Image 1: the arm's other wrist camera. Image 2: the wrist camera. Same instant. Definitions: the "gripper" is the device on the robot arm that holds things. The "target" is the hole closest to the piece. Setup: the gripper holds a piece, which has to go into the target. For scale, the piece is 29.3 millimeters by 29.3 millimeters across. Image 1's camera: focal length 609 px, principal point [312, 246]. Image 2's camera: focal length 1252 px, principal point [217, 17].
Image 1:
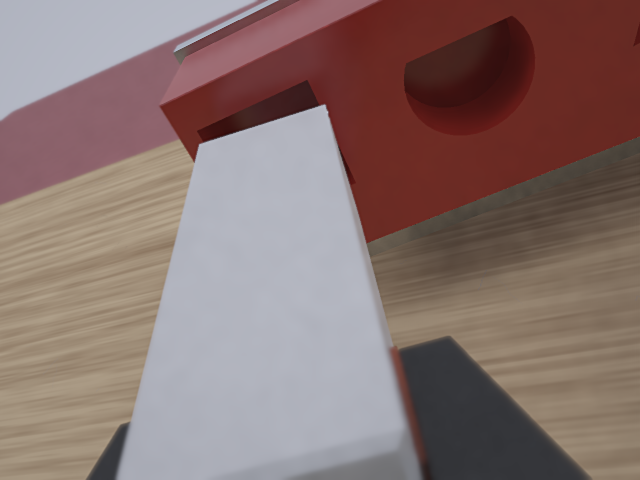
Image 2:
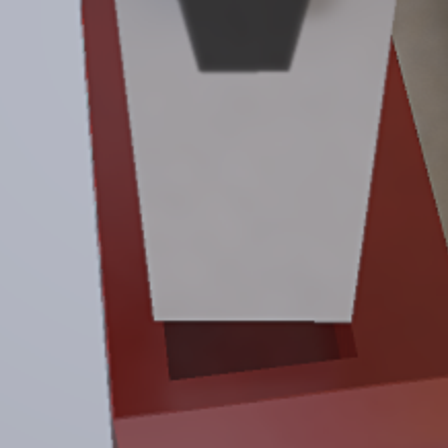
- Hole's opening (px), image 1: [278, 157]
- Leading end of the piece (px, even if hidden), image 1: [282, 179]
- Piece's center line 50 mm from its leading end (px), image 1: [288, 310]
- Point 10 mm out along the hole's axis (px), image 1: [277, 175]
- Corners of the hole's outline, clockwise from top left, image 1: [196, 130], [307, 79], [356, 183], [253, 225]
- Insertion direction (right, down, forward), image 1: [-0.02, -0.54, 0.84]
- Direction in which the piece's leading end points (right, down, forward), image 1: [-0.06, -0.53, 0.85]
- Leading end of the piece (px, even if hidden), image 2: [251, 238]
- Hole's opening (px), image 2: [250, 281]
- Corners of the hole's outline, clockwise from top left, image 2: [151, 212], [324, 192], [357, 357], [169, 380]
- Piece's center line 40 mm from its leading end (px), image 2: [253, 85]
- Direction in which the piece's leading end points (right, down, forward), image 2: [0.02, 0.65, 0.76]
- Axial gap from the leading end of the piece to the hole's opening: 12.8 mm
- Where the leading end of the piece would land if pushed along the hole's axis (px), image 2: [251, 274]
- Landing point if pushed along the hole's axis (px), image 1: [283, 156]
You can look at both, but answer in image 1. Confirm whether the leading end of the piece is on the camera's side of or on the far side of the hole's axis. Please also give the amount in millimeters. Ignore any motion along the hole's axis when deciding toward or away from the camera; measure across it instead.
Camera's side, 0.4 mm
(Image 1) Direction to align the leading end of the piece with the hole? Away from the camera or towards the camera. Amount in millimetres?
Away, 0.4 mm
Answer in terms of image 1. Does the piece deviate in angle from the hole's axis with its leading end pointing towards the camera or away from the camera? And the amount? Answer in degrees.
Away, 1.3°
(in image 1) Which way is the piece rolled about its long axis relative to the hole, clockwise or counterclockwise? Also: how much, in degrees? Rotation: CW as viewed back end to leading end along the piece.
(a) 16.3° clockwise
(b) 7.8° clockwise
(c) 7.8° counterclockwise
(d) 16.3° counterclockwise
b
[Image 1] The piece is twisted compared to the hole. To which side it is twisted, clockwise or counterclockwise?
Clockwise
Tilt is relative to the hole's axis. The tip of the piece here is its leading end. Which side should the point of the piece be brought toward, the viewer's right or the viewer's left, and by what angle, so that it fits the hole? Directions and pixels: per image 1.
The viewer's right, 2.3°
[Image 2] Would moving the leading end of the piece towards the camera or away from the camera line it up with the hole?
Towards
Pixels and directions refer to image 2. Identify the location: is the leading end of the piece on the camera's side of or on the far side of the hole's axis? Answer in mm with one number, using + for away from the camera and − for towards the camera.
1.3
